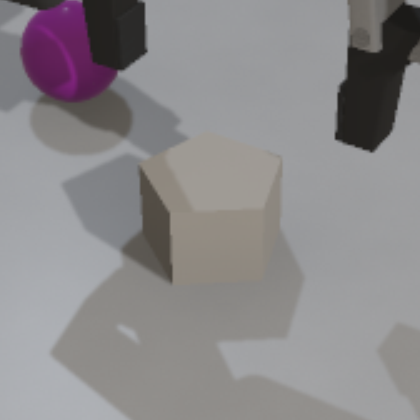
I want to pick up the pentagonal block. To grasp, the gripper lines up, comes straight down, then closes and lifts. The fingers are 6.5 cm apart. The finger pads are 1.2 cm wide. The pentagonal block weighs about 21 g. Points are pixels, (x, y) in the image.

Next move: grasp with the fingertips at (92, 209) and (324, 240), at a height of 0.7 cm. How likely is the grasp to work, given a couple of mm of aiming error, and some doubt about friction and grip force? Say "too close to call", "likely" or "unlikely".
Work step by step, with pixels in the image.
Way in: clear.
The fingers overlap it by 1.7 cm from their tips.
Width at the pads: 3.6 cm
Once gripped, the pads press on it head-on.
Weight: about 21 g
Center of mass: (212, 209), 0.2 cm horizontally from the middle of where it's gripped
The pads can hold that.
Answer: likely
